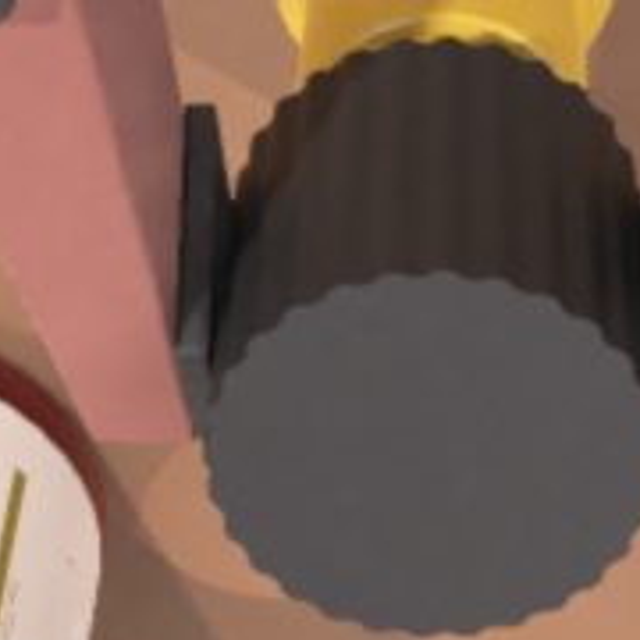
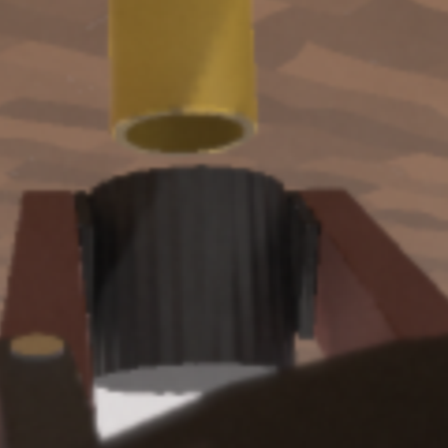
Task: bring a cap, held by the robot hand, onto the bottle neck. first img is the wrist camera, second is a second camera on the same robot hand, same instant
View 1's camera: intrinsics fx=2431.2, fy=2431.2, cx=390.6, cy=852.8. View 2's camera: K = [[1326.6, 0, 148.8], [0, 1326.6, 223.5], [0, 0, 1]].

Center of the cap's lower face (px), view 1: (437, 225)
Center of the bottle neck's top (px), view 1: (440, 154)
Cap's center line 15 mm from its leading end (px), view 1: (434, 369)
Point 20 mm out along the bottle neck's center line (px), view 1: (436, 335)
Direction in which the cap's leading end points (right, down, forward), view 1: [0.03, -0.74, 0.68]
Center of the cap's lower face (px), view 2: (186, 195)
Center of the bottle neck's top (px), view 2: (184, 134)
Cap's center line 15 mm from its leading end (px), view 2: (190, 308)
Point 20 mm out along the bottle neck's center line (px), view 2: (190, 282)
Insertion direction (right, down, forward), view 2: [-0.03, -0.97, 0.26]
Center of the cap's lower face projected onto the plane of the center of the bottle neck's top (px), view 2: (184, 134)
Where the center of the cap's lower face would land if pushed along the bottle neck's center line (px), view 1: (439, 154)
